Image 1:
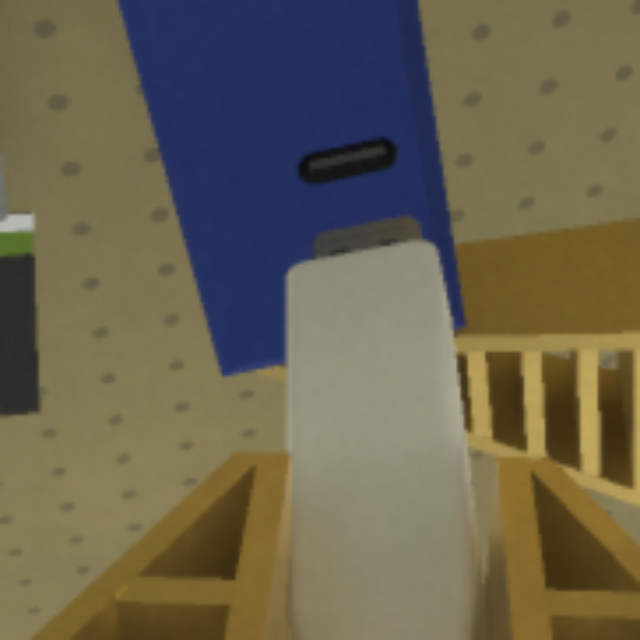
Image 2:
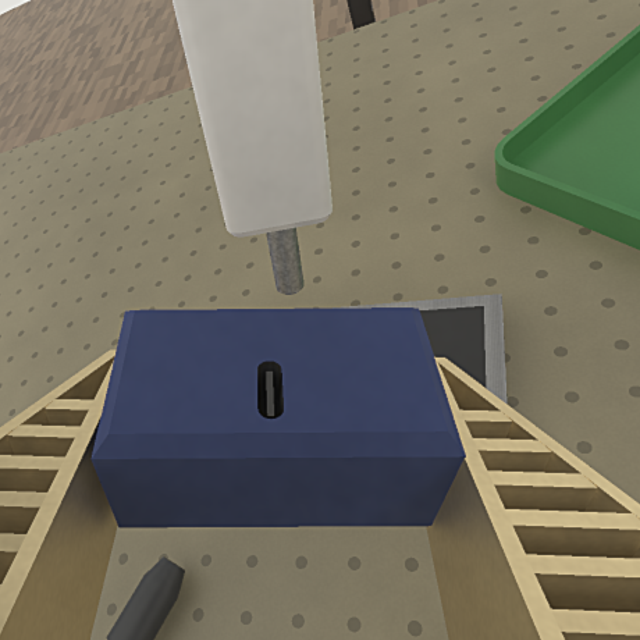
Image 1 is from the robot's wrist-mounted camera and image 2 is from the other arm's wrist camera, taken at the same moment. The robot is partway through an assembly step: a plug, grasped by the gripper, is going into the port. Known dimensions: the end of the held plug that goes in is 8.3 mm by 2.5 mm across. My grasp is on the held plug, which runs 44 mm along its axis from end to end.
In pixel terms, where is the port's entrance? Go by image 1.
(347, 161)
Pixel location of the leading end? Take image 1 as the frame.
(366, 235)
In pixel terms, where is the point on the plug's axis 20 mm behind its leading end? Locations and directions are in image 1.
(378, 419)
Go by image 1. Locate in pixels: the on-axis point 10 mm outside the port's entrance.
(359, 210)
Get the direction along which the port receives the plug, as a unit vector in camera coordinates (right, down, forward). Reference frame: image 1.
[-0.06, -0.59, 0.80]
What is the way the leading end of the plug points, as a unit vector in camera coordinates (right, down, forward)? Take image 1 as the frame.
[-0.01, -0.74, 0.68]
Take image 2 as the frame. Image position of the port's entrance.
(270, 388)
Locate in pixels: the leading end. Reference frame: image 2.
(287, 270)
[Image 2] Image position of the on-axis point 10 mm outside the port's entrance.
(271, 326)
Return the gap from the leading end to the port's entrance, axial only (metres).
0.0172
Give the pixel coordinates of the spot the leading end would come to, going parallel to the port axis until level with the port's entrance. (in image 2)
(281, 388)
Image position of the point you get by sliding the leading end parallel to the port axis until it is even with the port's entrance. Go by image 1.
(345, 146)
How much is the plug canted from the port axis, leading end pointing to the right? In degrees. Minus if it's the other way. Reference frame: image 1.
+6
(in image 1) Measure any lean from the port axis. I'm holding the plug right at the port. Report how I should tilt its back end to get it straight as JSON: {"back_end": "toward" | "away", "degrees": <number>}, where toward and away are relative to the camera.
{"back_end": "toward", "degrees": 10}
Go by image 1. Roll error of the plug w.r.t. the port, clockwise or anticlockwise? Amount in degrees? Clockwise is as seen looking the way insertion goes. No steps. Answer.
2 degrees anticlockwise
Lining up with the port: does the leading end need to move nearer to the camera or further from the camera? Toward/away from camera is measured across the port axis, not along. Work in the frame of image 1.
further
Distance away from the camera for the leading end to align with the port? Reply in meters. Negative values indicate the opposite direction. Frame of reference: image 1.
+0.0013
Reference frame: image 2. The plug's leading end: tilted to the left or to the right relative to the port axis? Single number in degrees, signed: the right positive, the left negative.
+10
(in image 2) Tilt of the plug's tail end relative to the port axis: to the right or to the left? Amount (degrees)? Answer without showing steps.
10 degrees left
